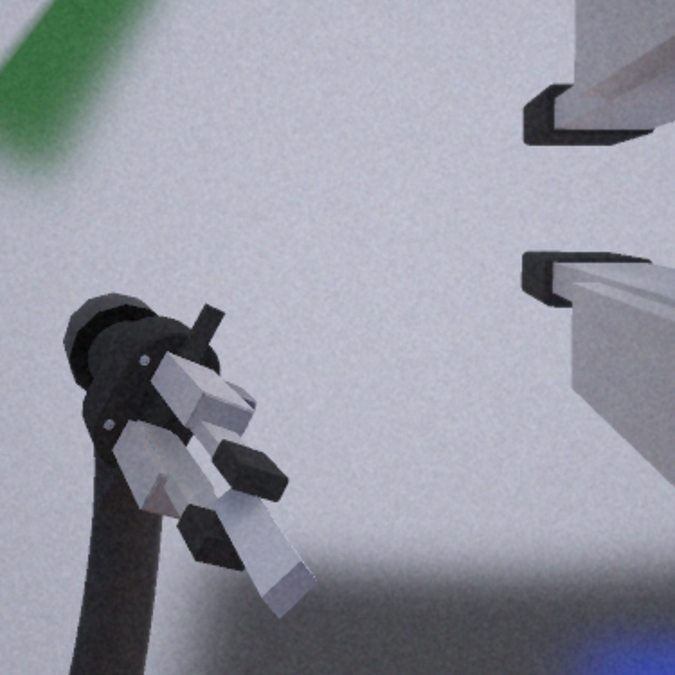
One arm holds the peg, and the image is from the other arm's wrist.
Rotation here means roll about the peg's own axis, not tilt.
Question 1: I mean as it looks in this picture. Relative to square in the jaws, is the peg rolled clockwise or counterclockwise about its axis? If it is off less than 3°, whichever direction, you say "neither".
Clockwise
